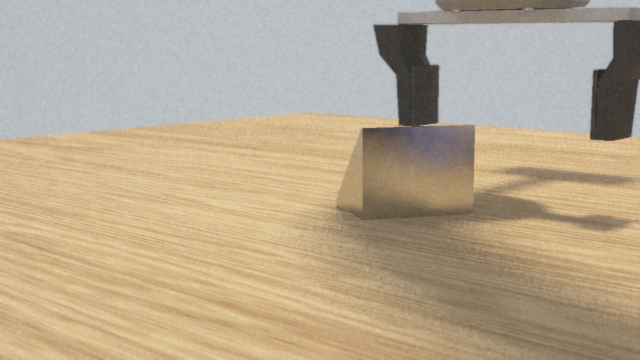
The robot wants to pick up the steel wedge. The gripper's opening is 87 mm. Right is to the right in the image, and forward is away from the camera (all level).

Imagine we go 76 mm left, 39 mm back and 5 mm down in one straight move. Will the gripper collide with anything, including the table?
No
